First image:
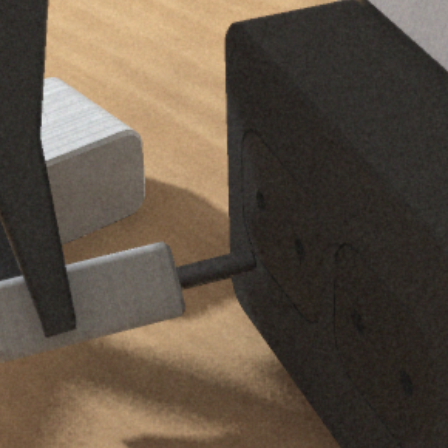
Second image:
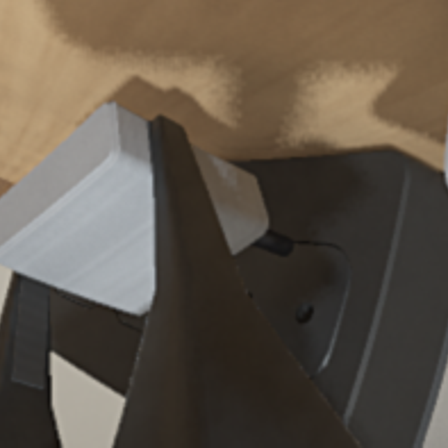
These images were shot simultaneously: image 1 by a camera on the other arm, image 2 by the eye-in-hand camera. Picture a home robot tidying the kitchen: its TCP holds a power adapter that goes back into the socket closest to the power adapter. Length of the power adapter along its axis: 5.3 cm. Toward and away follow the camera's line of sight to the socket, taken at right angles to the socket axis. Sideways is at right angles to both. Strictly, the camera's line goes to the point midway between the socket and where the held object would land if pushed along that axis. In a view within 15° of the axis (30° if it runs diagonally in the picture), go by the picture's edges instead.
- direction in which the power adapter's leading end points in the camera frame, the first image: [0.93, -0.23, 0.28]
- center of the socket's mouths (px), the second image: (273, 307)
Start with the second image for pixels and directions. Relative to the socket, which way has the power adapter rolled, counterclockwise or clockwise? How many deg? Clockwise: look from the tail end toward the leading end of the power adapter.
counterclockwise, 39°
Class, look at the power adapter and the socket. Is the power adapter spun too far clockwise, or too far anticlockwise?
anticlockwise
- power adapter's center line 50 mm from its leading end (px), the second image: (58, 190)
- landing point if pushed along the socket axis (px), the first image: (280, 253)
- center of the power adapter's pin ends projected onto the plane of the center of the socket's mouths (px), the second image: (280, 279)
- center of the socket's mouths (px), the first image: (280, 225)
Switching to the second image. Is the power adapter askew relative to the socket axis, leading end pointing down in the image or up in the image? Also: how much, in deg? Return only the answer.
down, 2°
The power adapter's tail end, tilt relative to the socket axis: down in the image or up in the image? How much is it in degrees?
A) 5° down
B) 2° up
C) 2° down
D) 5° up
B
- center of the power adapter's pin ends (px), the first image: (242, 263)
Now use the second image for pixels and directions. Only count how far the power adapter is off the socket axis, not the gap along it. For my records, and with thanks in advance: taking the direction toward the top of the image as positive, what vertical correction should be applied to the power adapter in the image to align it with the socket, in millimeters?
-6.6 mm
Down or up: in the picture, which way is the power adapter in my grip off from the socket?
up
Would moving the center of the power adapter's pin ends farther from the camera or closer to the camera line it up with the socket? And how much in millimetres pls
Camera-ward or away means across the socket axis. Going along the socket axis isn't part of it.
closer, 0.6 mm
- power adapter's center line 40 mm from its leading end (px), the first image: (48, 312)
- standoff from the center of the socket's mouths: 8.5 mm
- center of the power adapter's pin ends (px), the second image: (253, 271)
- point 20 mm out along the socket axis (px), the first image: (187, 249)
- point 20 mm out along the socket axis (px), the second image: (204, 289)
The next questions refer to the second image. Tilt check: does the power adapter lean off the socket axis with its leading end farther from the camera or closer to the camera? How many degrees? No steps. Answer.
farther, 3°
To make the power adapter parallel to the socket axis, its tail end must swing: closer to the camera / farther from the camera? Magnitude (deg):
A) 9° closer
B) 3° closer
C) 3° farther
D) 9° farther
C
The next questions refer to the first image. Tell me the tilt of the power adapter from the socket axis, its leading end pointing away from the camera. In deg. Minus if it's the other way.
-4
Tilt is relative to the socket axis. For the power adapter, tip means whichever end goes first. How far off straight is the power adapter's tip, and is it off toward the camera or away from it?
4°, toward the camera
